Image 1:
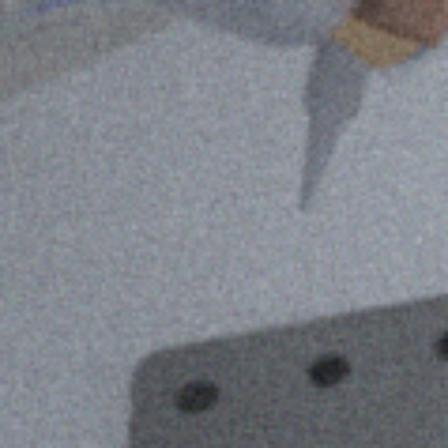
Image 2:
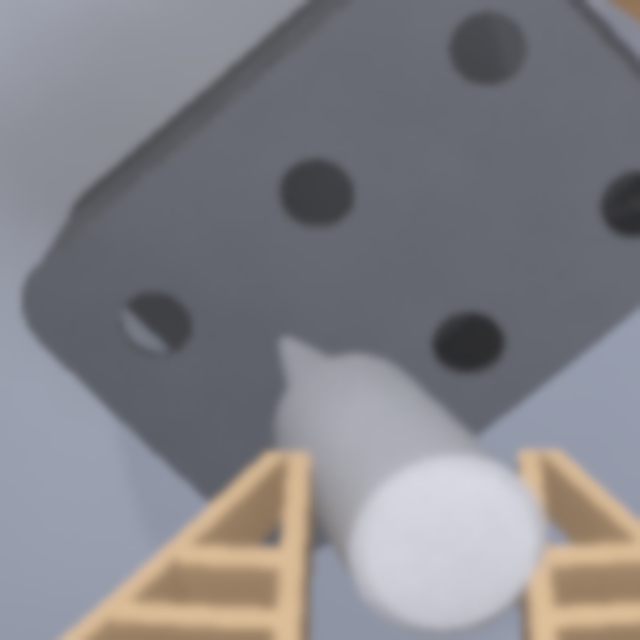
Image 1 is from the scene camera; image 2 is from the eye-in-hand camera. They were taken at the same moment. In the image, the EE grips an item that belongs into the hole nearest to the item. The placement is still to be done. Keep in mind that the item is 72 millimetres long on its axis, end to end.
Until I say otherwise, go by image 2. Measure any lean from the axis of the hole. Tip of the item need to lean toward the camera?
Yes

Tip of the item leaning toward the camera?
No

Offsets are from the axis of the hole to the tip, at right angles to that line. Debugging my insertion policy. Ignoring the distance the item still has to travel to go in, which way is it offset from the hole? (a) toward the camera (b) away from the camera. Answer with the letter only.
a

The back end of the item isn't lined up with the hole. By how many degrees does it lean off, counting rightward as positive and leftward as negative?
+11.5°

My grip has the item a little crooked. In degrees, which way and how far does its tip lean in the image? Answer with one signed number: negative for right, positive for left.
11.5°

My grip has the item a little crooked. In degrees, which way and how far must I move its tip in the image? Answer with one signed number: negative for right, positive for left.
-11.5°
